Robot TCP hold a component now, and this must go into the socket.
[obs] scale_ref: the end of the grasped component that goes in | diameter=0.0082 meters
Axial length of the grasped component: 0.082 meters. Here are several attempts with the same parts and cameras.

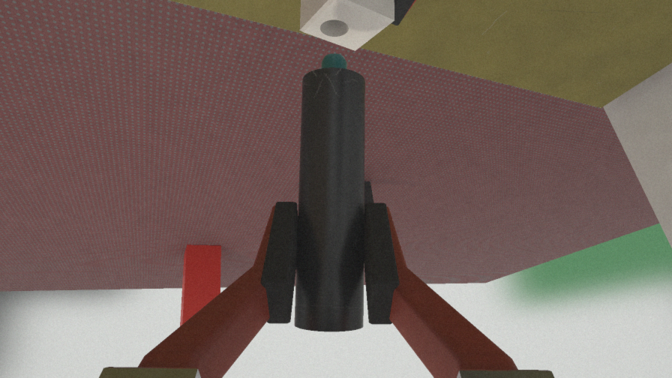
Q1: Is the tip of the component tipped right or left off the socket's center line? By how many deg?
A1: right, 0.2 degrees

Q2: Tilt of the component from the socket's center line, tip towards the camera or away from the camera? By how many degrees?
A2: towards, 2.0 degrees

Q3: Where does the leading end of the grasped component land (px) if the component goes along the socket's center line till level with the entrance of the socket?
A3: [334, 32]

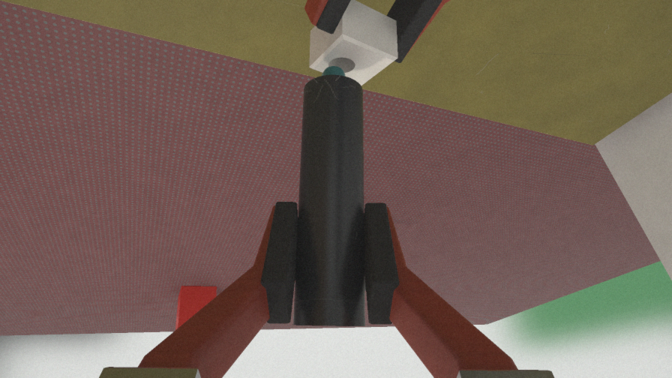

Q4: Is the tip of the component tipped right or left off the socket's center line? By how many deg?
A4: right, 0.3 degrees

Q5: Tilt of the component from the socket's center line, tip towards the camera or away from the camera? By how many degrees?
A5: away, 1.8 degrees

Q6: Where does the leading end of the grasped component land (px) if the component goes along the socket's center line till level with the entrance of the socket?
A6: [333, 65]

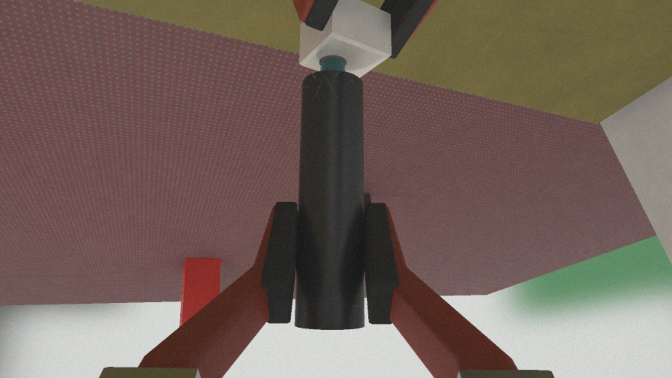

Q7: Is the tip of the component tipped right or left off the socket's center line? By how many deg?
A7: 0.0 degrees

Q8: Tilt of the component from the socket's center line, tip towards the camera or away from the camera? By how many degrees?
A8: 0.0 degrees

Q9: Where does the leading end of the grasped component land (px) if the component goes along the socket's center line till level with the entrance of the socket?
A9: [332, 62]

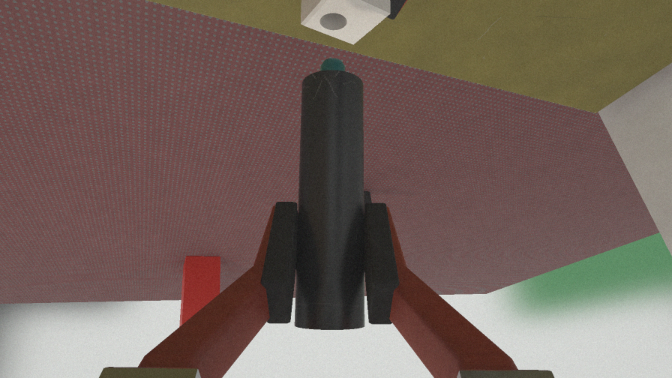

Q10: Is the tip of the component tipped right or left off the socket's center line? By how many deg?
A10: 0.0 degrees

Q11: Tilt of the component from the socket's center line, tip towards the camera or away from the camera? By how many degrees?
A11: 0.0 degrees

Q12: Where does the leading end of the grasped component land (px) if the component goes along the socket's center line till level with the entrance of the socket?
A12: [333, 21]
